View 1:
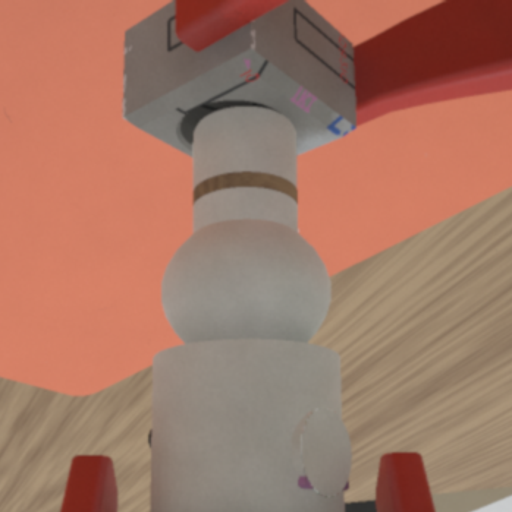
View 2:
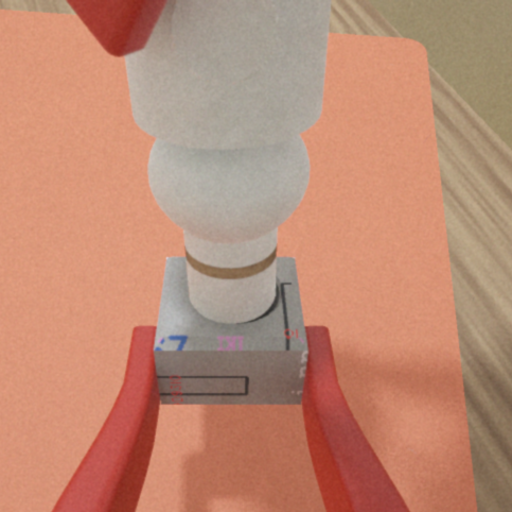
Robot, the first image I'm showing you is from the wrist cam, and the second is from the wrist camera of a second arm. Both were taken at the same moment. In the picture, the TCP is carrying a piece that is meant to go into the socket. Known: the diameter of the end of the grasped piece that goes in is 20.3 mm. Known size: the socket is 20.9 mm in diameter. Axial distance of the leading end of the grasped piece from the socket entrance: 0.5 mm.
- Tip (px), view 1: (244, 132)
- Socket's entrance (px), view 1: (232, 132)
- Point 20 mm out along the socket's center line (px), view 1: (233, 226)
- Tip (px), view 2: (232, 295)
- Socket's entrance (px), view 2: (236, 290)
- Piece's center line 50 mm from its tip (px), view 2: (226, 85)
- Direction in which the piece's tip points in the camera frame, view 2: [0.02, 0.78, 0.63]
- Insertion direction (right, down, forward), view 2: [0.00, 0.76, 0.65]
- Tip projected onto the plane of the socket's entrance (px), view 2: (232, 296)
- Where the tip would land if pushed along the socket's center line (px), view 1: (244, 130)

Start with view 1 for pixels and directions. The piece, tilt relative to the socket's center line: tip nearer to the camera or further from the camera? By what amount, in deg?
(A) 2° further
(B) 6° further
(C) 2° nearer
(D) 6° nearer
C

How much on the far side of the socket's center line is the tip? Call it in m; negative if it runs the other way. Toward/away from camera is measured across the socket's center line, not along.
-0.0006

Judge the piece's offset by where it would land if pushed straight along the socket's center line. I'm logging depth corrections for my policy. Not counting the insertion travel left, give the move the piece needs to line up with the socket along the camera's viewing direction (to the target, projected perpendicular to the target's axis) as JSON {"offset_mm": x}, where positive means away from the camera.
{"offset_mm": 0.6}

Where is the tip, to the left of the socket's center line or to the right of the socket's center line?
Right
